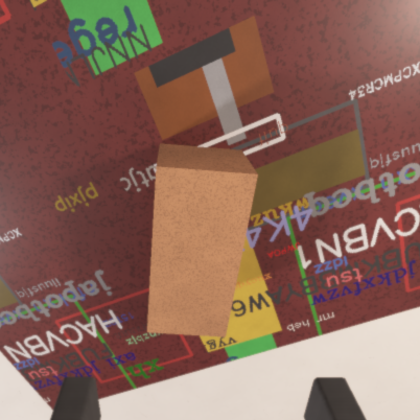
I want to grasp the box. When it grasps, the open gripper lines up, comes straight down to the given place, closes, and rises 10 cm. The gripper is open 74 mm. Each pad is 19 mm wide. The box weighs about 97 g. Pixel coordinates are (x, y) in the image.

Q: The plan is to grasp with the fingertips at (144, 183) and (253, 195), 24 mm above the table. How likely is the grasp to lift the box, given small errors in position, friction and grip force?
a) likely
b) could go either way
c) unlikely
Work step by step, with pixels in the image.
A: Way in: clear.
The fingers overlap it by 32 mm from their tips.
Width at the pads: 57 mm
Once gripped, the pads press on it head-on.
Weight: about 97 g
Center of mass: (193, 242), 39 mm horizontally from the middle of where it's gripped
The pads can hold that.
Answer: a
